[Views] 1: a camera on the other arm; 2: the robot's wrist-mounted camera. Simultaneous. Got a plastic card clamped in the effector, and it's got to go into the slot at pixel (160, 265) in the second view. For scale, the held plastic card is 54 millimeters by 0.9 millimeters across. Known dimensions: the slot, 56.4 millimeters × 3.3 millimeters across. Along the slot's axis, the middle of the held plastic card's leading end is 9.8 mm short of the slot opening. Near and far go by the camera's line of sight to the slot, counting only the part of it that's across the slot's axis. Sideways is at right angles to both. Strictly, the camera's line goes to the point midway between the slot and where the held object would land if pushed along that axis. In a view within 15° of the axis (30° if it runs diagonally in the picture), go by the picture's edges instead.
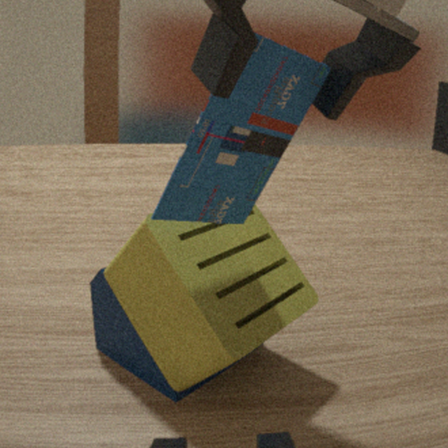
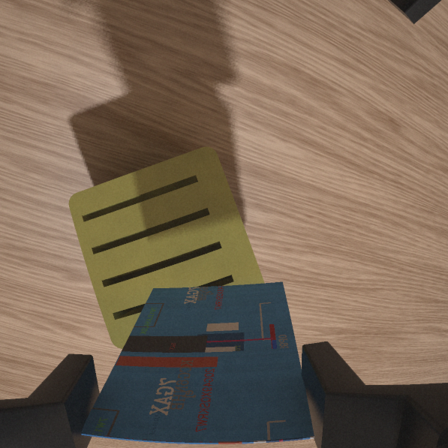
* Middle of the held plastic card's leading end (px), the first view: (200, 221)
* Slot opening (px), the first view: (237, 249)
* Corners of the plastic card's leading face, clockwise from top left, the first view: (153, 218), (240, 223), (241, 224), (154, 220)
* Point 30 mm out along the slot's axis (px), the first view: (274, 216)
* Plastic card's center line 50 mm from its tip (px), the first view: (251, 126)
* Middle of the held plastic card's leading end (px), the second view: (217, 286)
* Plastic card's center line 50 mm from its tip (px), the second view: (206, 356)
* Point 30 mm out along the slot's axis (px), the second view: (147, 267)
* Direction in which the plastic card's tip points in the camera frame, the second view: [0.12, -0.13, 0.98]
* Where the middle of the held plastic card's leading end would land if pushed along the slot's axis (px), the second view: (217, 284)
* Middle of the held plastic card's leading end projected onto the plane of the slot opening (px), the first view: (189, 233)
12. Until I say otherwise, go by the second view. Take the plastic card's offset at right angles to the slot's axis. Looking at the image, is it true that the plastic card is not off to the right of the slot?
No
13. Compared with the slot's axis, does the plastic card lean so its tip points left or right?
Right
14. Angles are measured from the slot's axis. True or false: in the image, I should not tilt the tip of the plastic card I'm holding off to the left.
False
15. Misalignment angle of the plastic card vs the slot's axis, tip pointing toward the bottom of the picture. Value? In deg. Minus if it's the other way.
-20
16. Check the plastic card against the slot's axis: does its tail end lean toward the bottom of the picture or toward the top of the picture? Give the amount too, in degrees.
Down, 20 degrees
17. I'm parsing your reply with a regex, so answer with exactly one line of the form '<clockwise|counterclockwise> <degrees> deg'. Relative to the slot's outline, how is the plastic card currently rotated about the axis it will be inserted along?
clockwise 16 deg
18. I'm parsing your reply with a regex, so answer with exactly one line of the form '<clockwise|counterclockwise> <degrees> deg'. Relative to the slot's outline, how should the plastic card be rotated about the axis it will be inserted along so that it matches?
counterclockwise 16 deg
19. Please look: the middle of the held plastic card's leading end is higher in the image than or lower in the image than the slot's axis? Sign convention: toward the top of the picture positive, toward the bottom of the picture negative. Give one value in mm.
-9
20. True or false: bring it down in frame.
False
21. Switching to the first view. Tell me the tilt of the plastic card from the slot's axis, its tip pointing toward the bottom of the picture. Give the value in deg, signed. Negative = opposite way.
15
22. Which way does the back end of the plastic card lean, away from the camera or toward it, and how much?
Away from the camera, 14 degrees.
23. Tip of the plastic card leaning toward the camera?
Yes
